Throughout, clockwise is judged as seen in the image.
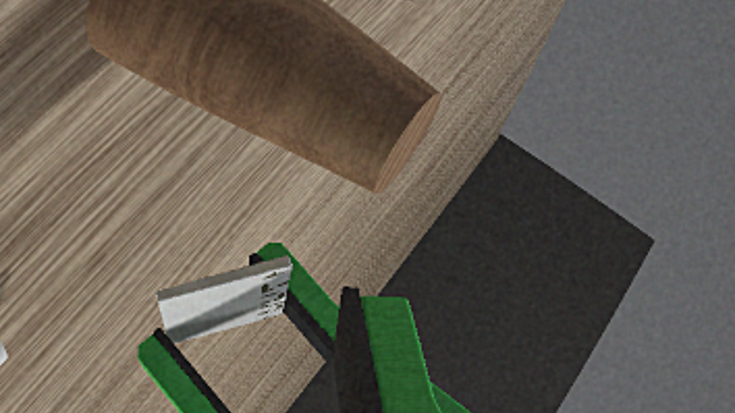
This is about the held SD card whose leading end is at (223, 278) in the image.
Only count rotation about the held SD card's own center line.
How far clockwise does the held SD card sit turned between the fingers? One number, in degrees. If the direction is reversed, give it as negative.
24
